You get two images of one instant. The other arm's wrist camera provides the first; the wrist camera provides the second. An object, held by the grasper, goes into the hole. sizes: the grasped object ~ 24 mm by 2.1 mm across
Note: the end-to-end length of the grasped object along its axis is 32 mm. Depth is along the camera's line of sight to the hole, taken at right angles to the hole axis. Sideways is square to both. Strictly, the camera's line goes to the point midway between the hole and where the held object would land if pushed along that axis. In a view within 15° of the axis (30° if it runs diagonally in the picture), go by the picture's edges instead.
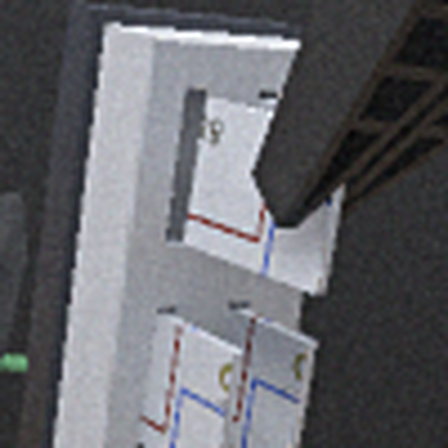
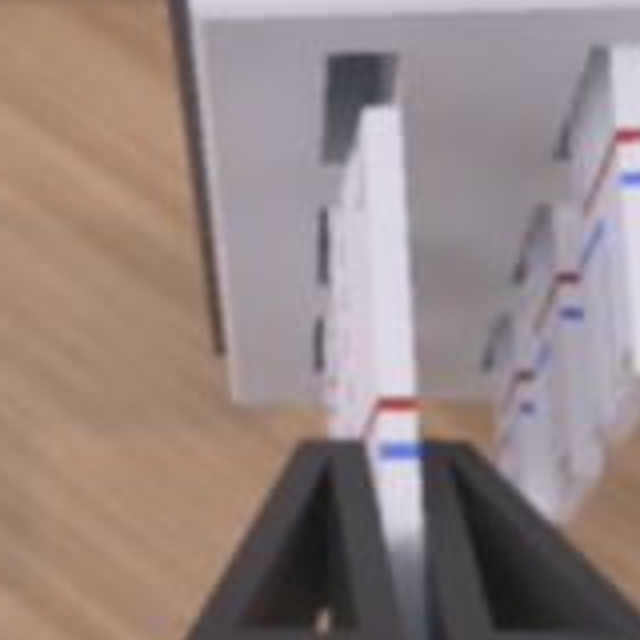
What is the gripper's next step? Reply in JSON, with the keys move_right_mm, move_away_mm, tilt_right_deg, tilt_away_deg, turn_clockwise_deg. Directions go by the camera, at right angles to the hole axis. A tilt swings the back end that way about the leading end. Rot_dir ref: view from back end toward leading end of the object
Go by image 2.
{"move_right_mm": -0.3, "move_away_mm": 0.0, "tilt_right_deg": 0, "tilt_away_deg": 1, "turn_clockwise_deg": -3}
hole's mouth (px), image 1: (186, 167)
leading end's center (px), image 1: (199, 171)
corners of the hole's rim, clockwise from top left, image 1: (186, 88), (207, 89), (187, 243), (165, 244)
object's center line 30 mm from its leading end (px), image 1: (325, 210)
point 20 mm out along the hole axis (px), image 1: (264, 195)
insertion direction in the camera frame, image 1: [-0.59, -0.08, 0.80]
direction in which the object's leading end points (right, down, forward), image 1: [-0.59, -0.06, 0.81]
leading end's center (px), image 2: (365, 163)
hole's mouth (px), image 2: (358, 115)
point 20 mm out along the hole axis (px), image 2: (373, 427)
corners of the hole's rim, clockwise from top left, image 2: (326, 54), (401, 52), (386, 167), (321, 169)
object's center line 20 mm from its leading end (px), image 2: (380, 478)
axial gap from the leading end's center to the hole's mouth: 3.2 mm
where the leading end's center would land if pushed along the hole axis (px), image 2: (363, 114)
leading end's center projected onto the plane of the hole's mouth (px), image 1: (188, 167)

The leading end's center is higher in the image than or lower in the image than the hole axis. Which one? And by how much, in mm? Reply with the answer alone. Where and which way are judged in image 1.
higher, 0.1 mm
